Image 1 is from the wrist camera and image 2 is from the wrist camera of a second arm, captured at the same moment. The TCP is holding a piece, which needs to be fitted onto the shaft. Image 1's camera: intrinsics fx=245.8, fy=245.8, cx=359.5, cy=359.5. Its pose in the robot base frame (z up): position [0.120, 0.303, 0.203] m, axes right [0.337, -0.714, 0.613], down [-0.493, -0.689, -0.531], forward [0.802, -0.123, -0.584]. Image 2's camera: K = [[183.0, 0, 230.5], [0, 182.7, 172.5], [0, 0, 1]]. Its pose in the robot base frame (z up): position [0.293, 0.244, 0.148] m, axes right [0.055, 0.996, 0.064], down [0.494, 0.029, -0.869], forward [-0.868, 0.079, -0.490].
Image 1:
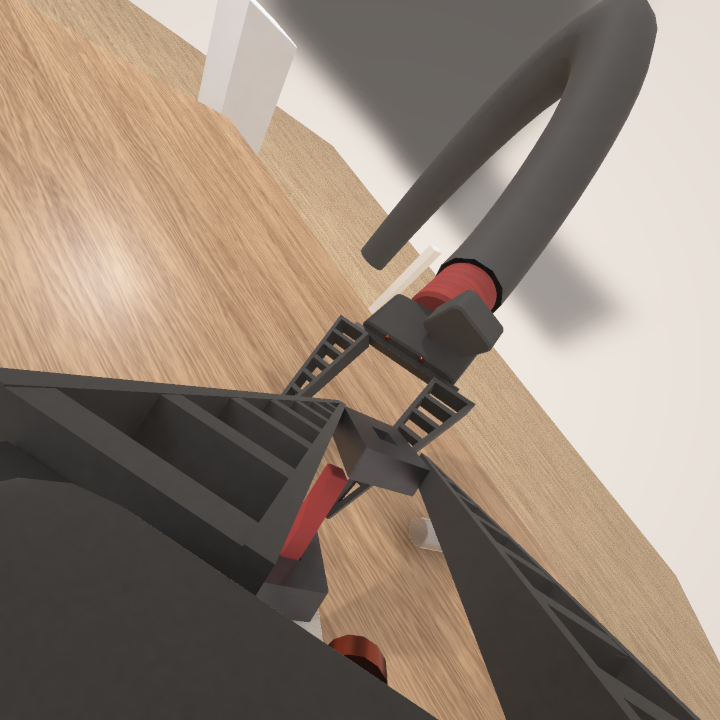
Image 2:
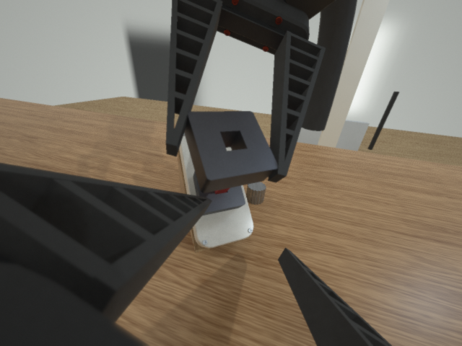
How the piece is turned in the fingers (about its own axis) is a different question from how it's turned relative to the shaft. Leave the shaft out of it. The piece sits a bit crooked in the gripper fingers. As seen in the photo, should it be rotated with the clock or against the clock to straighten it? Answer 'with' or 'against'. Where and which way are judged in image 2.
with

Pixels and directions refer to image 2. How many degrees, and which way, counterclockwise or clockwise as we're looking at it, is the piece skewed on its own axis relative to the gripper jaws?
26 degrees counterclockwise

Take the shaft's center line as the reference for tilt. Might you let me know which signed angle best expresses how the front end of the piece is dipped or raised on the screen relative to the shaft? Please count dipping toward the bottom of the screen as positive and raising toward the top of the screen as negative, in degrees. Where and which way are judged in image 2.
+6°

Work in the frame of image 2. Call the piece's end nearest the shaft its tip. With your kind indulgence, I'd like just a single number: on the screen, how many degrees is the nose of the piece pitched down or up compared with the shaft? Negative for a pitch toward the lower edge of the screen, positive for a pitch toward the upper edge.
-6°

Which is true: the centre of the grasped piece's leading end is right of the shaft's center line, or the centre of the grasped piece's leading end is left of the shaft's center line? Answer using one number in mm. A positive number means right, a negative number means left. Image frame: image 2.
-11

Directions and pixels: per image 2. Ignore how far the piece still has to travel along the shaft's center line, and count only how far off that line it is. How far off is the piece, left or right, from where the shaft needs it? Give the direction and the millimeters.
11 mm left

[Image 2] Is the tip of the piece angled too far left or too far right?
Too far left

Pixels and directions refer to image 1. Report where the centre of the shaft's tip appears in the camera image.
(338, 471)

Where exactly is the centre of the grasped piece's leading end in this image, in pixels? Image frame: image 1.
(368, 460)

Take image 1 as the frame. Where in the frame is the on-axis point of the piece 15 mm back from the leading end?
(383, 436)

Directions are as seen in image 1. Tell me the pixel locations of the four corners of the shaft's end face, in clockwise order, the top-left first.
(329, 463), (342, 468), (347, 479), (333, 473)

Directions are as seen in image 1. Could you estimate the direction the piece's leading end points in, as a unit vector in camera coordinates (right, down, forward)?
[-0.51, 0.86, 0.10]

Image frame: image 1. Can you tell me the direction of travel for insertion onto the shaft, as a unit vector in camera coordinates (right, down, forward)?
[-0.53, 0.85, -0.02]

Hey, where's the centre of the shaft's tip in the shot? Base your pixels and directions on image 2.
(236, 166)

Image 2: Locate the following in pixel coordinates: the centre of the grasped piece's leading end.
(224, 156)

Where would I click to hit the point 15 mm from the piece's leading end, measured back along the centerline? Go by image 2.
(233, 140)

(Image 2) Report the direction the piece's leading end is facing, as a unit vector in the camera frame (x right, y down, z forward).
[-0.32, 0.45, 0.83]

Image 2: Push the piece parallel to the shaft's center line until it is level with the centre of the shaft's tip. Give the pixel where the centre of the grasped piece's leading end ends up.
(219, 165)

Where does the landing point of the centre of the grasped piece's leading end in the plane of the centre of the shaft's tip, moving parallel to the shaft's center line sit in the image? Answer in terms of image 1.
(356, 480)

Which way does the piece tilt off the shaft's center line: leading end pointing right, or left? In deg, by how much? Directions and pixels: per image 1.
0 degrees
